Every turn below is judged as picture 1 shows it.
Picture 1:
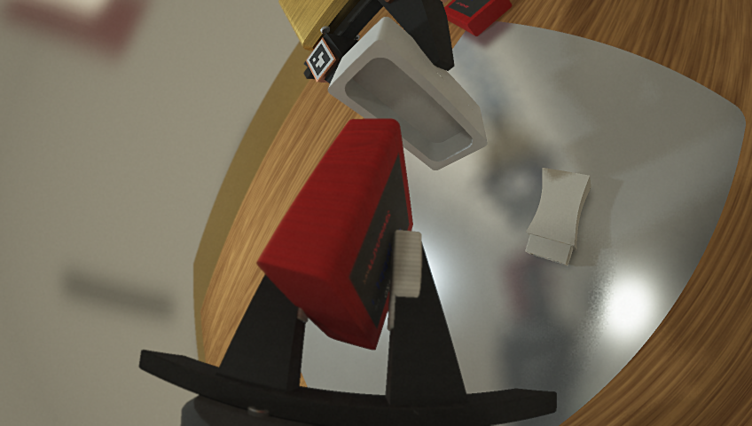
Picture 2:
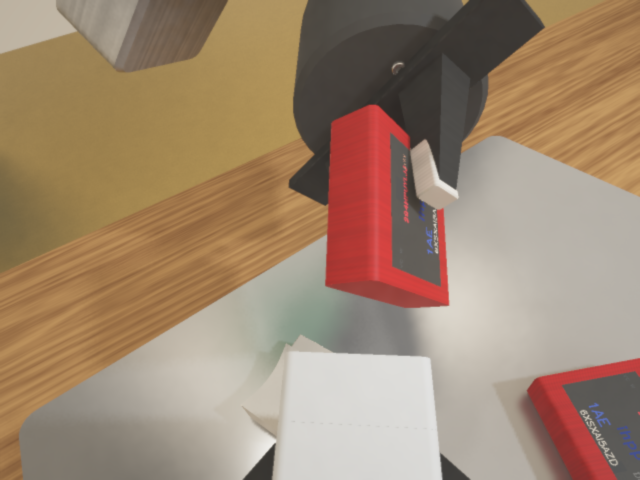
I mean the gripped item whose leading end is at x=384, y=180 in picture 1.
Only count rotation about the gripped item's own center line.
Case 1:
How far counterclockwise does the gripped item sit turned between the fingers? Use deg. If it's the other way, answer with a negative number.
13.5

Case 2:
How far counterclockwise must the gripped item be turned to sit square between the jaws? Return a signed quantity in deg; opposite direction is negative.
-13.5
